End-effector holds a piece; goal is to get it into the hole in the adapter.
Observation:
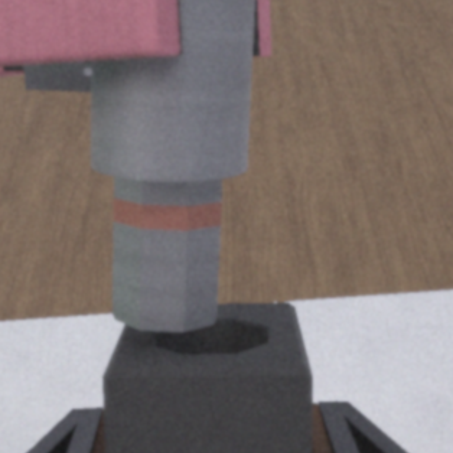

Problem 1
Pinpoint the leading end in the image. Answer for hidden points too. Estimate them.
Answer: [165, 316]

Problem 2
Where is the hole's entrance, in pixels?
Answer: [210, 335]

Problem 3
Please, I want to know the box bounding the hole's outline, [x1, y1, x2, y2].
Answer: [151, 318, 268, 353]

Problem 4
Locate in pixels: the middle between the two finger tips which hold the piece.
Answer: [223, 9]

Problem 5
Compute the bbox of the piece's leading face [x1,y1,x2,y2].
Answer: [115, 302, 214, 331]

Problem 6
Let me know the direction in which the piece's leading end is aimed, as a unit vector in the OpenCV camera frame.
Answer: [-0.04, 0.98, 0.21]

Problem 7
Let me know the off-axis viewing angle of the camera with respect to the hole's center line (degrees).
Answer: 73°

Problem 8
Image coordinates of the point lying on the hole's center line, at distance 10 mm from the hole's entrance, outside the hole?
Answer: [208, 261]

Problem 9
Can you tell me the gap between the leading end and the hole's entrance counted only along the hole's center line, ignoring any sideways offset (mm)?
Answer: 3.2 mm

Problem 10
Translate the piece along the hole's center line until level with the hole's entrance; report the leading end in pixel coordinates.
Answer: [166, 339]

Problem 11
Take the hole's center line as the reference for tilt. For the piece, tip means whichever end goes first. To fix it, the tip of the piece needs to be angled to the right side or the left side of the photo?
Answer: It needs to be angled to the right side.

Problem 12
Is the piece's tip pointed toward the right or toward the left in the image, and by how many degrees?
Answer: Toward the left, 3°

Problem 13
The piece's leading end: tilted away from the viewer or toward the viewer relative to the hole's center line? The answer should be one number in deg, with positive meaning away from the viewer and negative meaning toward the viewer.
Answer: +1

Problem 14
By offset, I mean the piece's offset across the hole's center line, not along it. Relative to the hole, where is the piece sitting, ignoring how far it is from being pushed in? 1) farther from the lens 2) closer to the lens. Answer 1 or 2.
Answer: 2

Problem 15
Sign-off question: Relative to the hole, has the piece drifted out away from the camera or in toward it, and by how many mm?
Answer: In toward the camera, 1.4 mm
